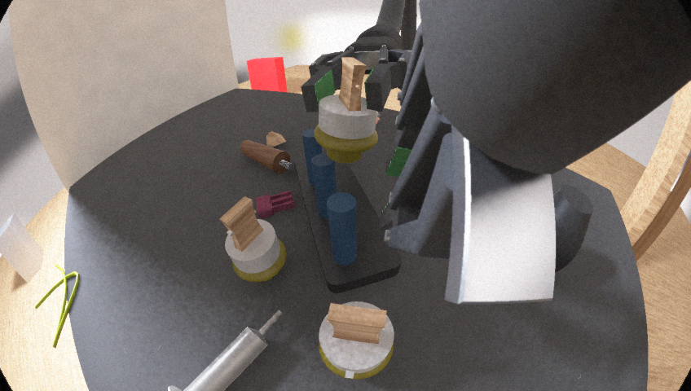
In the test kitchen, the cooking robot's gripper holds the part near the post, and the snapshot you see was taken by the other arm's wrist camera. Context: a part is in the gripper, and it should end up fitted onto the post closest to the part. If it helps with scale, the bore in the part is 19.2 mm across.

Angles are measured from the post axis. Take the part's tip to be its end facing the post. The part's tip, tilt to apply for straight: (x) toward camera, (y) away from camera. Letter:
x

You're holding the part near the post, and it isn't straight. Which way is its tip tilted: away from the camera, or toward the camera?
away

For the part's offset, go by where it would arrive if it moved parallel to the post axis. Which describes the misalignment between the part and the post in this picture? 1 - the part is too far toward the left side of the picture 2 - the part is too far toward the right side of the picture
2

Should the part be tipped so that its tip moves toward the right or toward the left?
Its tip should move toward the right.
